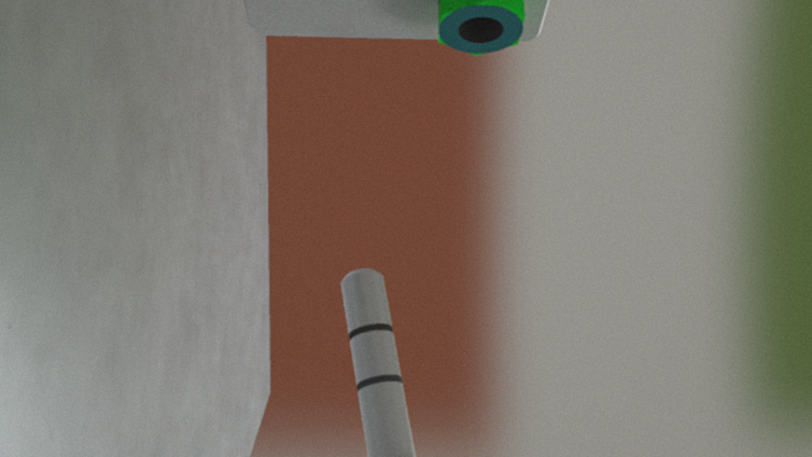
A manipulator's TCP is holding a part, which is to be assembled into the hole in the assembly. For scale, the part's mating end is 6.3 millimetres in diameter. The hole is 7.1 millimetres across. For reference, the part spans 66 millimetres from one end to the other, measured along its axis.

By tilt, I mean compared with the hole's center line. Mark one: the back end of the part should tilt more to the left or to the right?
left

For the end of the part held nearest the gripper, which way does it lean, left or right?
right

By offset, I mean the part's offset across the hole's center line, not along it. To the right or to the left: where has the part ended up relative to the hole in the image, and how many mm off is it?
To the left, 18.3 mm

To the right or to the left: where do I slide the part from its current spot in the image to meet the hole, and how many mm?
To the right, 18.3 mm

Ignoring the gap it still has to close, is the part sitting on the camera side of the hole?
No

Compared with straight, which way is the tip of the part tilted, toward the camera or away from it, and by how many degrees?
Away from the camera, 3°

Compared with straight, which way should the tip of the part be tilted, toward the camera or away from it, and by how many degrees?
Toward the camera, 3°

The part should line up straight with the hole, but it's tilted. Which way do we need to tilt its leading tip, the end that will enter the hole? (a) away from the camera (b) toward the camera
b
